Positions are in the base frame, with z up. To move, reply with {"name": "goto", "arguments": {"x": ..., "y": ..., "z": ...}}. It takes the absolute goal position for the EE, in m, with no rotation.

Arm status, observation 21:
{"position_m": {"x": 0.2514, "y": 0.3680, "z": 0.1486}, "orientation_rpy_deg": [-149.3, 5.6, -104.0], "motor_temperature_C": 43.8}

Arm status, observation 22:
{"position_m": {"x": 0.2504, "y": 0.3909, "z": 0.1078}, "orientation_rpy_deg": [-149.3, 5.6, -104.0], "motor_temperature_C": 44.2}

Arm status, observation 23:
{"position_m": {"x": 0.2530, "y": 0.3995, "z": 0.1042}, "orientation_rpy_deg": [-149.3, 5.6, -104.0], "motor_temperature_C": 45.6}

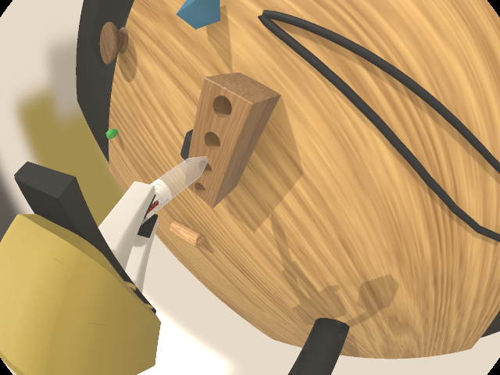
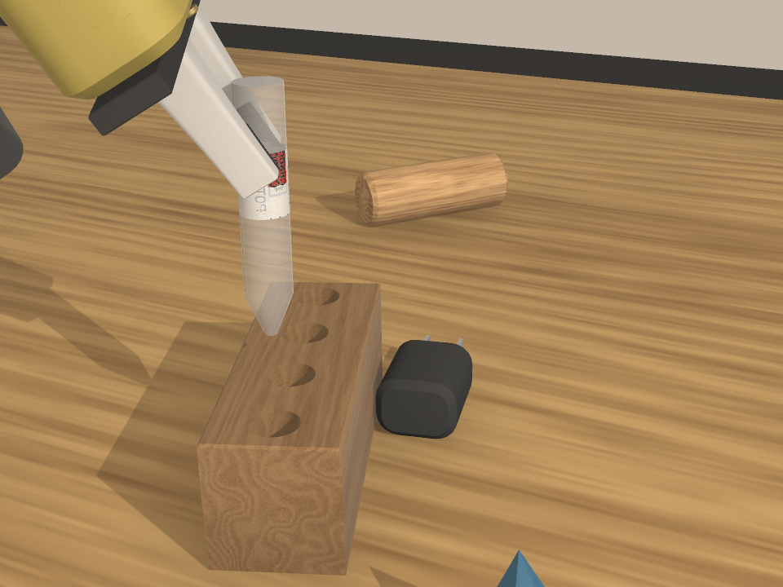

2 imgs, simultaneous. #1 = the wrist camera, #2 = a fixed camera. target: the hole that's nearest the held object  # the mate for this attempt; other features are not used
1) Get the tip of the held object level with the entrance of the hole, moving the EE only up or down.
{"name": "goto", "arguments": {"x": 0.2530, "y": 0.3995, "z": 0.0934}}
